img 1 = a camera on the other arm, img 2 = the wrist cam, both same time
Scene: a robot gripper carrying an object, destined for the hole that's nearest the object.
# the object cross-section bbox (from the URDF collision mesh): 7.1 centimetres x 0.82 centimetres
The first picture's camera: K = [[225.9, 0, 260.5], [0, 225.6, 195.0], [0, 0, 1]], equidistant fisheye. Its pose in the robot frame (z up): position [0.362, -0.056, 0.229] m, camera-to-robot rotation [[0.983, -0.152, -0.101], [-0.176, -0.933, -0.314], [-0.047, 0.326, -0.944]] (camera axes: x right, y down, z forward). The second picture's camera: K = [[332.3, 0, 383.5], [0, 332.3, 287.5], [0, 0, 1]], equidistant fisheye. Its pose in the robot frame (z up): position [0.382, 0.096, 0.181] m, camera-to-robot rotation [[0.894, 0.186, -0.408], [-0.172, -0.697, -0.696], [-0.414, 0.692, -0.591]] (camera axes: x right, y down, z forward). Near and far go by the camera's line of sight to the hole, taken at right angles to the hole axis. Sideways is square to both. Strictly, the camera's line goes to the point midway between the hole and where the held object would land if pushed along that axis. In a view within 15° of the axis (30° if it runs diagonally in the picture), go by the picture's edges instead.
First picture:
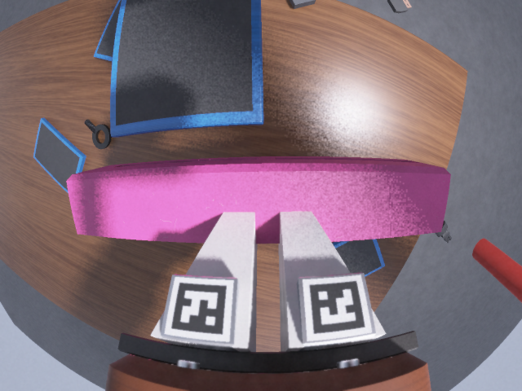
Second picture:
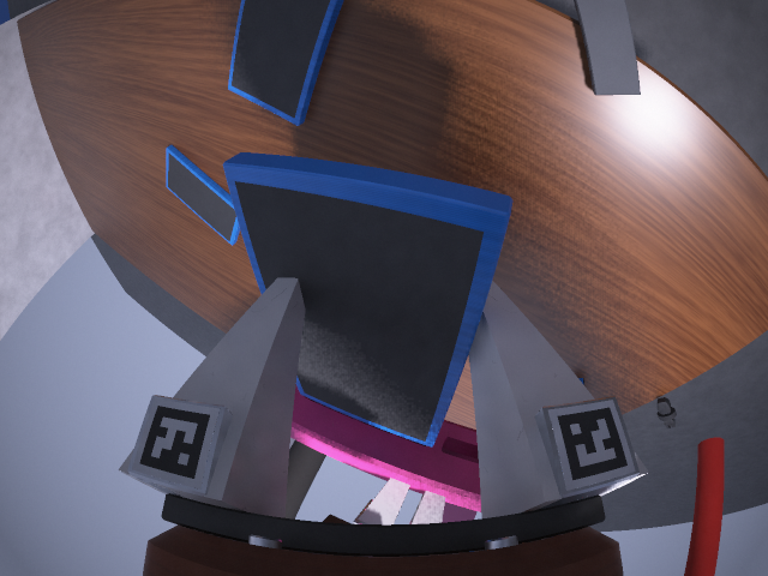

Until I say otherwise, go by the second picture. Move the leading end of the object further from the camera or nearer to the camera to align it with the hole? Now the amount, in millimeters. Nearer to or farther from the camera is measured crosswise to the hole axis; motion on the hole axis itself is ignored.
6.3 mm further
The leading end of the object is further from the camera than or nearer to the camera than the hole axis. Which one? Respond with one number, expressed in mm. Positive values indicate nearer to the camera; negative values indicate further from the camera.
6.3
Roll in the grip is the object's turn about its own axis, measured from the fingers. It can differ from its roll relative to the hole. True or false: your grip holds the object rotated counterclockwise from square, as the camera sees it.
False
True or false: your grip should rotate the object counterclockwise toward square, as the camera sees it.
True
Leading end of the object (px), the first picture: (180, 128)
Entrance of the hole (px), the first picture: (179, 161)
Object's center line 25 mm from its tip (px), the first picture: (179, 73)
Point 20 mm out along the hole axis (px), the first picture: (177, 118)
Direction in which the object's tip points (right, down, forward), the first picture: [0.02, 0.97, 0.24]
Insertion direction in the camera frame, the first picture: [0.02, 0.97, 0.24]
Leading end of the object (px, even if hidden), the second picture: (365, 414)
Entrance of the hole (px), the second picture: (365, 415)
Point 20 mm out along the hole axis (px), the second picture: (363, 398)
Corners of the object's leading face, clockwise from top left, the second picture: (307, 383), (436, 433), (431, 446), (300, 393)
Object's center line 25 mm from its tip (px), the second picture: (363, 391)
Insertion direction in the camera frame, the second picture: [0.00, 0.72, 0.70]
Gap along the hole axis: 14.5 mm
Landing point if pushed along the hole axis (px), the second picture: (367, 425)
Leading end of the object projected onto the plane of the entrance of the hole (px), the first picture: (181, 162)
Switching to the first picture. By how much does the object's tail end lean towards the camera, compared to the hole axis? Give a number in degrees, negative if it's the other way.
0
